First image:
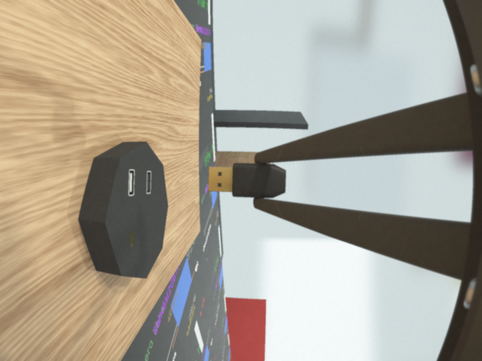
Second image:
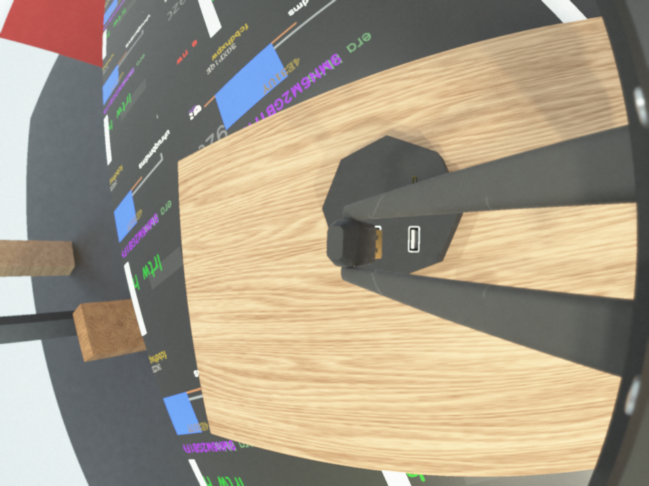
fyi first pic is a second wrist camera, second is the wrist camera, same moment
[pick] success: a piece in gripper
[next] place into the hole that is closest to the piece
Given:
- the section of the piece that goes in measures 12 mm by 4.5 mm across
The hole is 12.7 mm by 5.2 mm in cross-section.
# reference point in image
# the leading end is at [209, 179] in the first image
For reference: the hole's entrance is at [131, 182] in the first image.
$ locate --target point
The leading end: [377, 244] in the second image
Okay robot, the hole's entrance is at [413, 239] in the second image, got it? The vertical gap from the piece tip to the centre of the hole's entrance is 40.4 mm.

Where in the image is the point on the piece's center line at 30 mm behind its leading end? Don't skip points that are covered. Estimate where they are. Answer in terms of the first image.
[270, 180]

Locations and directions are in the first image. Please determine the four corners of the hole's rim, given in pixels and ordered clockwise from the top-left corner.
[129, 170], [134, 170], [133, 194], [128, 195]

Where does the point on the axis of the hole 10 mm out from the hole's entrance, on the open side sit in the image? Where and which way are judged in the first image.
[148, 183]

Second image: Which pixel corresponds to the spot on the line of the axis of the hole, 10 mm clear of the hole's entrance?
[408, 238]

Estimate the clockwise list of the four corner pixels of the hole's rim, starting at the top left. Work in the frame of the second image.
[409, 227], [419, 227], [418, 251], [408, 251]

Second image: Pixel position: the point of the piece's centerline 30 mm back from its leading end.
[344, 243]

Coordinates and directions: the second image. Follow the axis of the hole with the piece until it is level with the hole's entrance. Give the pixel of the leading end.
[405, 244]

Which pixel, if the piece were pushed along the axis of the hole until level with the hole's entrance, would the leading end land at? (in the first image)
[135, 176]

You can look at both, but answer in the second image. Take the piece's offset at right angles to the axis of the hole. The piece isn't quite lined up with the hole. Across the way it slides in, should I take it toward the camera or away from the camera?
toward

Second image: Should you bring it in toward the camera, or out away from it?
In toward the camera

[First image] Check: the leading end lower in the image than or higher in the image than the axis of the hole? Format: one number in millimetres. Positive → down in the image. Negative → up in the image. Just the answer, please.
-3.2

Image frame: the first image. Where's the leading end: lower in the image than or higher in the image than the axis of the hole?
Higher

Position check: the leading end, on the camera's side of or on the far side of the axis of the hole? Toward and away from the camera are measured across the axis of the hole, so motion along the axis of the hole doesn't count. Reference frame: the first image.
Far side

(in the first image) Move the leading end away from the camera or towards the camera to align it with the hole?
Towards
